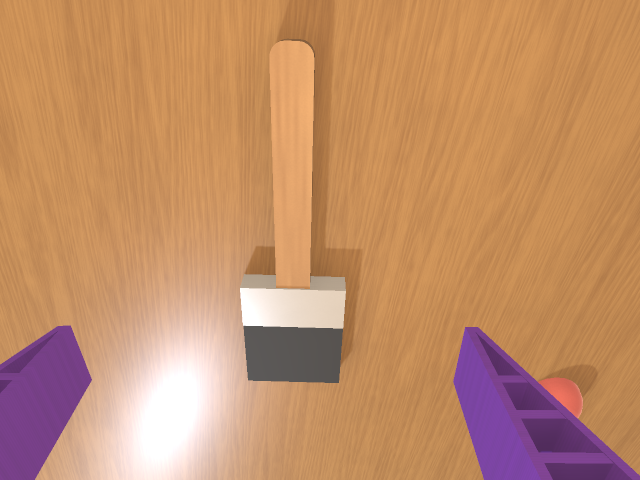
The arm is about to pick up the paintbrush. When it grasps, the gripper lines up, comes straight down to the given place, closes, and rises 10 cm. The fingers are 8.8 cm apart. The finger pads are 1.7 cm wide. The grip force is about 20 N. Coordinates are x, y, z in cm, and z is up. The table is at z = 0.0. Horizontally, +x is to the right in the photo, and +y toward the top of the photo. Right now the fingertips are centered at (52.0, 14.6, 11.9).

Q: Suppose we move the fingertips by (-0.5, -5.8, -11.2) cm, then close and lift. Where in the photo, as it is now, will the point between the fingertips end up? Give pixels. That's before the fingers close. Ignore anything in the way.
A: (291, 281)

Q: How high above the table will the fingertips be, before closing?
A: 0.7 cm

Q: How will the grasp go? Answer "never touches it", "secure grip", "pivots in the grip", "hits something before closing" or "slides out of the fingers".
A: secure grip
